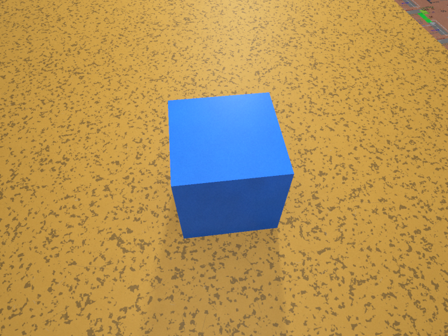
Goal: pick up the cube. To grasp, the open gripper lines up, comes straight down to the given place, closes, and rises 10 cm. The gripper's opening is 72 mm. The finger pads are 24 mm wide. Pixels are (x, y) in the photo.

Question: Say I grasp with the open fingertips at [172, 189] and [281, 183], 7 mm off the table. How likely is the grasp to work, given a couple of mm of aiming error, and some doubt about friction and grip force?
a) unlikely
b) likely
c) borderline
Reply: b
